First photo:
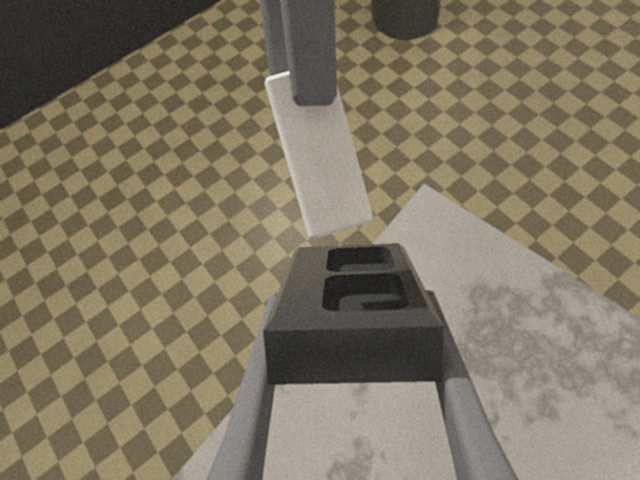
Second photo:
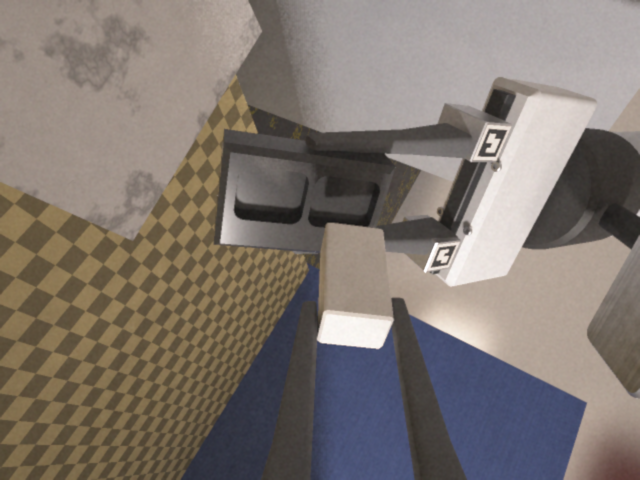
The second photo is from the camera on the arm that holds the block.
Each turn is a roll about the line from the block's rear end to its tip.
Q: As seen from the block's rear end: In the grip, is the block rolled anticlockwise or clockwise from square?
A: clockwise
